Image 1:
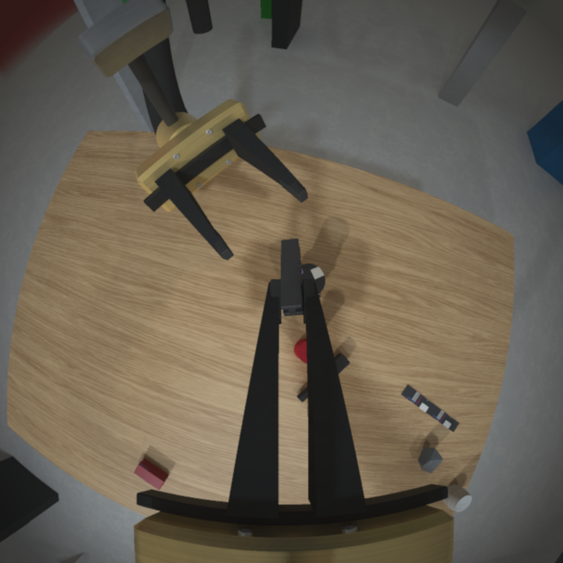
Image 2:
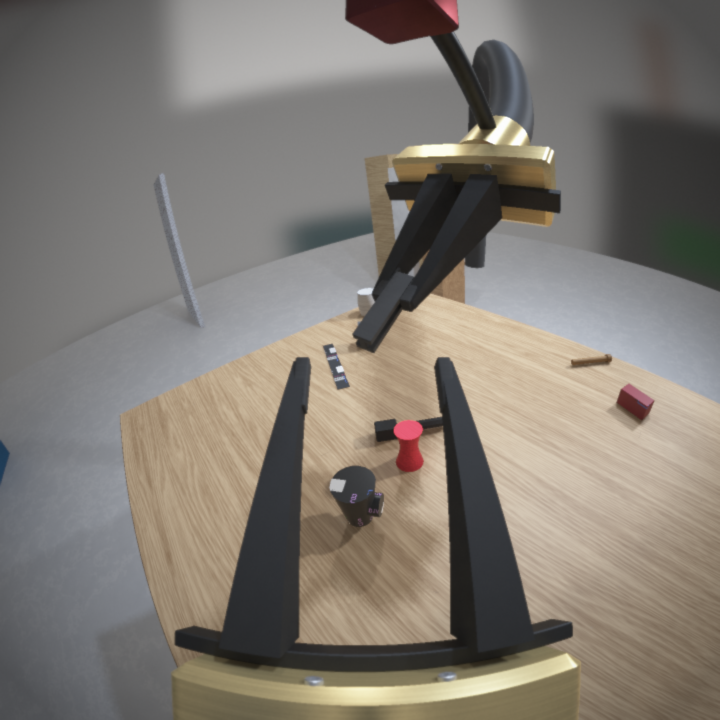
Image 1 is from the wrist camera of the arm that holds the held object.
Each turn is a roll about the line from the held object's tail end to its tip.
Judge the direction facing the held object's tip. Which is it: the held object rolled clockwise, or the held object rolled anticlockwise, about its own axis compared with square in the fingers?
clockwise
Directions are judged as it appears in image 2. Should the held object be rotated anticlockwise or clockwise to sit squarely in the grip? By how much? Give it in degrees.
anticlockwise, 10°
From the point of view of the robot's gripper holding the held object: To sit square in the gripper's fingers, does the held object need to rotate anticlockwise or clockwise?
clockwise
